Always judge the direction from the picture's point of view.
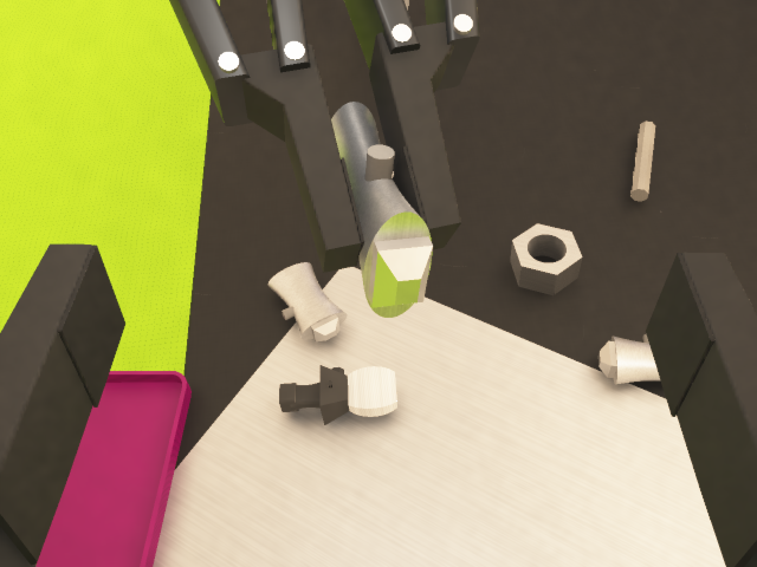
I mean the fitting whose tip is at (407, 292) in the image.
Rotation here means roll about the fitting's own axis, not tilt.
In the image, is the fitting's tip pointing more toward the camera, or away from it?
Toward
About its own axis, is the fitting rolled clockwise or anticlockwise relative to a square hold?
Clockwise
